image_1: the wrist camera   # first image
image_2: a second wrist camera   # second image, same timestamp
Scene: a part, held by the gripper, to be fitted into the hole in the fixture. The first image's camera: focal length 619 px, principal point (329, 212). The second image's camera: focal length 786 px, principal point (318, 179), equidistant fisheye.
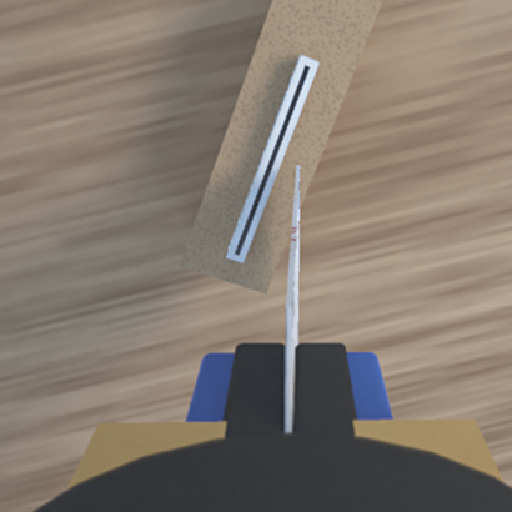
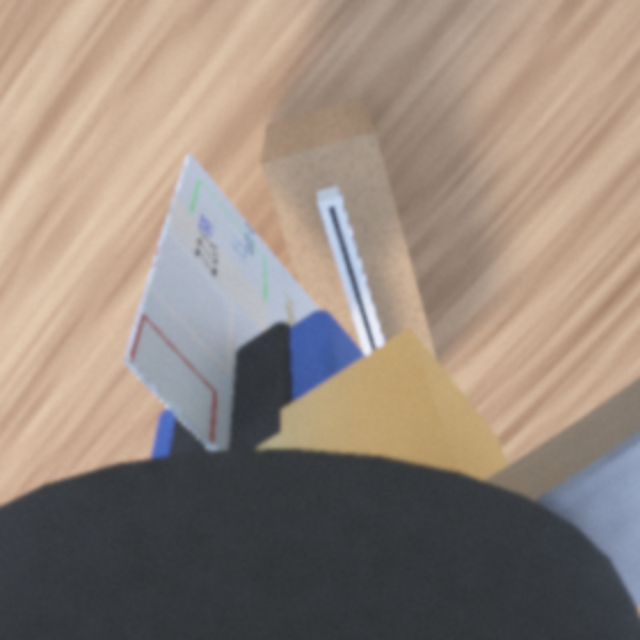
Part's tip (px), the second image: (266, 248)
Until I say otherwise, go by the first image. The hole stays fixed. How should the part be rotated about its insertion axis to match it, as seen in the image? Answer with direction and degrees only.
clockwise 20 degrees
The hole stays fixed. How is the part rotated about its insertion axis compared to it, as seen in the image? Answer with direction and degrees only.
counterclockwise 20 degrees
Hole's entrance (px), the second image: (363, 313)
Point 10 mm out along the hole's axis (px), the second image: (367, 334)
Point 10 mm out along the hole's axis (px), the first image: (270, 173)
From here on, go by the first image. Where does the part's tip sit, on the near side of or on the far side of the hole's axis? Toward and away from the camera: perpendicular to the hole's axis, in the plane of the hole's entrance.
Far side
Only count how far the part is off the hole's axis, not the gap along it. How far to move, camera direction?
26.9 mm toward the camera.
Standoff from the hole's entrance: 2.1 mm
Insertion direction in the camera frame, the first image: [-0.08, -0.30, 0.95]
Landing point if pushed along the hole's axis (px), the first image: (297, 258)
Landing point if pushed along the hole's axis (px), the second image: (267, 245)
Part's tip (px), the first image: (297, 261)
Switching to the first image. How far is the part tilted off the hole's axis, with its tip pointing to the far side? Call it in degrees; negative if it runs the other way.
1
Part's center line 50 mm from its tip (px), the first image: (293, 353)
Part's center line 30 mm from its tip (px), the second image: (269, 309)
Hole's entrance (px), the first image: (270, 164)
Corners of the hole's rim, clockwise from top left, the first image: (303, 68), (309, 70), (240, 253), (235, 251)
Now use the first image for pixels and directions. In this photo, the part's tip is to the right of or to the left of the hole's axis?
Right
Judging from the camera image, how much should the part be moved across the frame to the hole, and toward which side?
6.3 mm toward the left
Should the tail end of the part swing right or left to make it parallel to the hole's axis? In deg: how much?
Right, 3 deg
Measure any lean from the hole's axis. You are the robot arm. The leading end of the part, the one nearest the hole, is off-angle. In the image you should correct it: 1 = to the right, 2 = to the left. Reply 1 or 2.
2
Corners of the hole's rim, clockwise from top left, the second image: (328, 210), (335, 208), (393, 403), (387, 404)
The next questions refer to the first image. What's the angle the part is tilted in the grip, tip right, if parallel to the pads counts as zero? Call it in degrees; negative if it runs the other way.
1
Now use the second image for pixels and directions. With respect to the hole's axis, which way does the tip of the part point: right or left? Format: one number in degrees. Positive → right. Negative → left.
-3
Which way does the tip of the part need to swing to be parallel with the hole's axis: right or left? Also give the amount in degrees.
Right, 3 deg
